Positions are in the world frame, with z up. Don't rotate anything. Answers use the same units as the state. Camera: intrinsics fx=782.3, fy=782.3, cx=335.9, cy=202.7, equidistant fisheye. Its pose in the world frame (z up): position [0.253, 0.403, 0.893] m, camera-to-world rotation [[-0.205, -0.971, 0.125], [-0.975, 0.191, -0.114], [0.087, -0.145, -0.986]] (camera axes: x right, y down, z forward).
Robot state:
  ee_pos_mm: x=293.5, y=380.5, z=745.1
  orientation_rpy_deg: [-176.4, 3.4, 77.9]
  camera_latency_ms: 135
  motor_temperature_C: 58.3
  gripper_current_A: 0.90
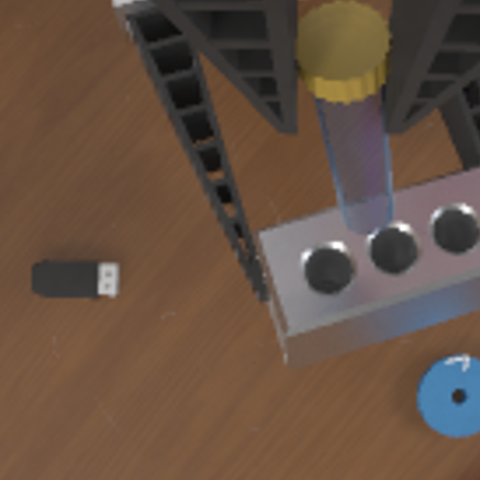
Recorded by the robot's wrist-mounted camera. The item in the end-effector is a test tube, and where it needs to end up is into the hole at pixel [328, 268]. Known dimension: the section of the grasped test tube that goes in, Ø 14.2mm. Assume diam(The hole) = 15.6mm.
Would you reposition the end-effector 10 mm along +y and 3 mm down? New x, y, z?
x=293.5, y=390.5, z=742.1

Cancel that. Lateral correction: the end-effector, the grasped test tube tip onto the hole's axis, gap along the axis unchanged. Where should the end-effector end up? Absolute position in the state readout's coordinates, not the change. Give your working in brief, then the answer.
Now at x=293.5, y=380.5, z=745.1
Move by x=0.2, y=9.9, z=0.0
x: 293.5 + 0.2 = 293.7
y: 380.5 + 9.9 = 390.4
z: 745.1 + 0.0 = 745.1
So: x=293.7, y=390.4, z=745.1
